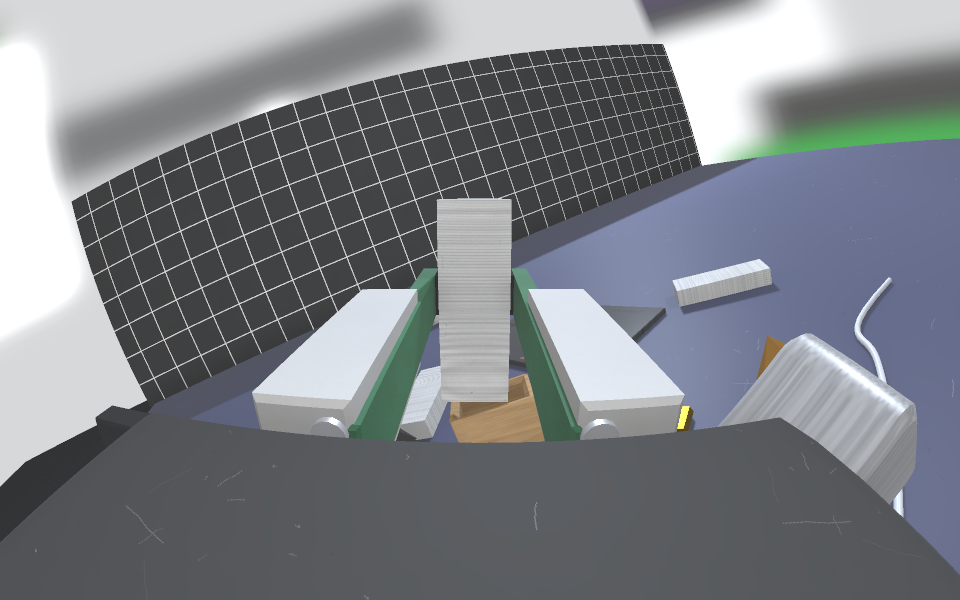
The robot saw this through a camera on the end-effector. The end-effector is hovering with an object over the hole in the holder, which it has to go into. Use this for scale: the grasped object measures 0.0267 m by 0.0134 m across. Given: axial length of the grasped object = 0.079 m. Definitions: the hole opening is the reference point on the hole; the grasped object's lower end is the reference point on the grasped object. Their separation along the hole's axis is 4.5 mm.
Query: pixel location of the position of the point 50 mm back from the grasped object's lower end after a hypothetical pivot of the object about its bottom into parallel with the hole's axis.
[432, 283]
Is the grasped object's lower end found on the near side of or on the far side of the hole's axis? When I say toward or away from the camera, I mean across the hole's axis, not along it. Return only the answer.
near side
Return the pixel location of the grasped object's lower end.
[475, 394]
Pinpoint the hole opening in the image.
[489, 397]
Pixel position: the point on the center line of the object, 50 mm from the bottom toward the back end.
[474, 276]
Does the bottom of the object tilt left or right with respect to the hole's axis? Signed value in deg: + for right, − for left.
-19
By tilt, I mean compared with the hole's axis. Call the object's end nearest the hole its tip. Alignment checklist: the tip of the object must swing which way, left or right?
right
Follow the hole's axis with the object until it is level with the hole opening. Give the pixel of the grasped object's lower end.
[478, 403]
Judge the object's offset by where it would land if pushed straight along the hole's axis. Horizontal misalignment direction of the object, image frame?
left
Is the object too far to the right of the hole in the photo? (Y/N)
N
